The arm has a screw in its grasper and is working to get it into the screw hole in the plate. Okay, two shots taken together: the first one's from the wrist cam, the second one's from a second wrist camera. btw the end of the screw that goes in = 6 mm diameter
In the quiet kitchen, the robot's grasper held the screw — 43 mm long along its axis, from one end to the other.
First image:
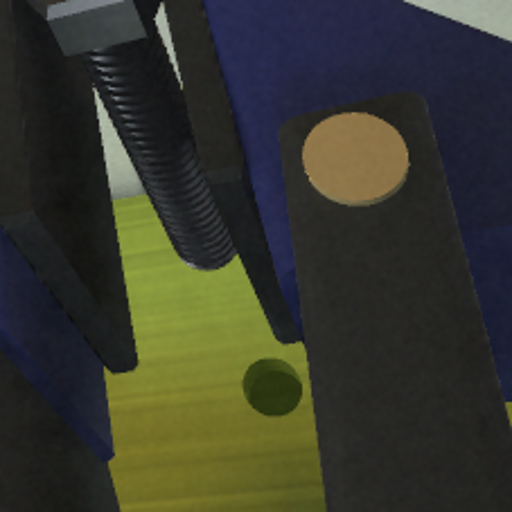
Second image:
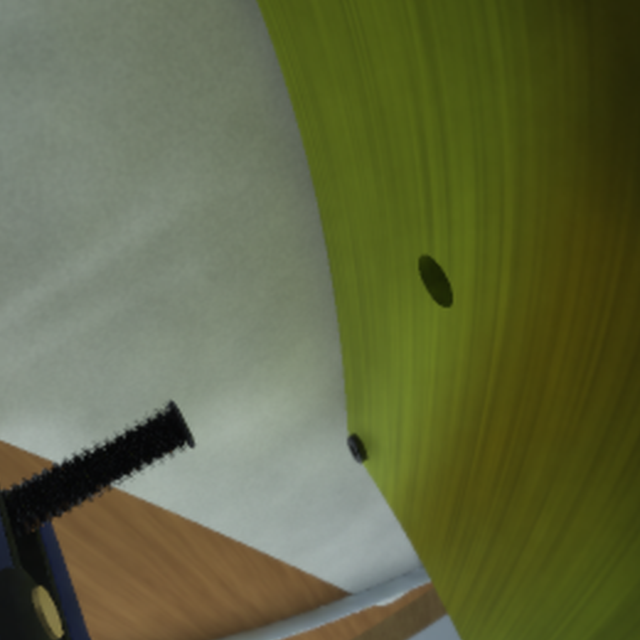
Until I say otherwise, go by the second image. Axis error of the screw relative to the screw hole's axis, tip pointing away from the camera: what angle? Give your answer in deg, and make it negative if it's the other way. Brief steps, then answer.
If it were straight, the screw would be seen about 86° from end-on
It's seen about 86° from end-on
Its tail end leans 86 - 86 = 0°
Answer: 0
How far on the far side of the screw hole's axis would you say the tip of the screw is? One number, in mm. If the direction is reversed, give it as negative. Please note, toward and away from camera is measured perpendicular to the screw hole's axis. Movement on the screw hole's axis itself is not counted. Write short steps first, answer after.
The second image: tip at [184, 422], screw hole at [435, 281]
The first image: tip at [206, 241], screw hole at [272, 386]
Let g be the gap along the axis, d the offset away from the second image's camera, and s the offset downward in the second image
s ≈ -0.8 mm
In the second image it looks 31.0 mm out along the axis: 0.88 g + 0.47 d = 31.0
In the first image it looks 0.3 mm across the axis (right is positive): -0.63 d - 0.77 s = 0.3
Solving: g = 35.0 mm, d = 0.5 mm
Answer: +0.5
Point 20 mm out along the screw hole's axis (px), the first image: [238, 316]
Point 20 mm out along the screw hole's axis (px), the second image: [301, 364]
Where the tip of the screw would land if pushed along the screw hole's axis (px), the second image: [429, 275]
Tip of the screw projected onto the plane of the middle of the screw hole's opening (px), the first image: [270, 377]
